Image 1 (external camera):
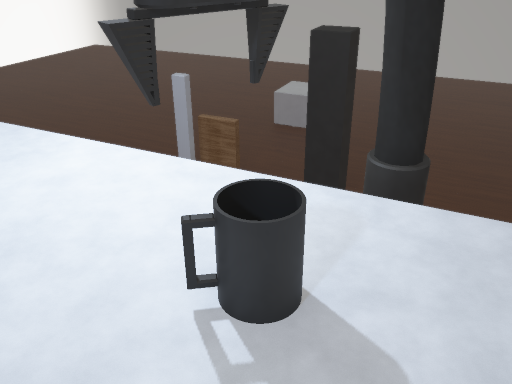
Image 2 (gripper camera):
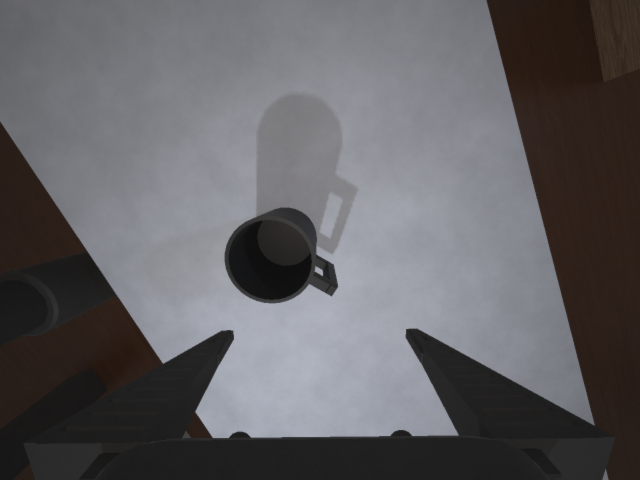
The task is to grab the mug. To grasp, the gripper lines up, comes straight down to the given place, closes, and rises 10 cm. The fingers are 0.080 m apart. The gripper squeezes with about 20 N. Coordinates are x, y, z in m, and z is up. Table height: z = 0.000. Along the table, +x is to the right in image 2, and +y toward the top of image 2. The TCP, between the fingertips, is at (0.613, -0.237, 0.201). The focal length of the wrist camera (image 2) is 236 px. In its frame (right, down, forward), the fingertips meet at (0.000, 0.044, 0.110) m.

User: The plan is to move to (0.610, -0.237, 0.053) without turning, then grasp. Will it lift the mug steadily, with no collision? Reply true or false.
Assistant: true
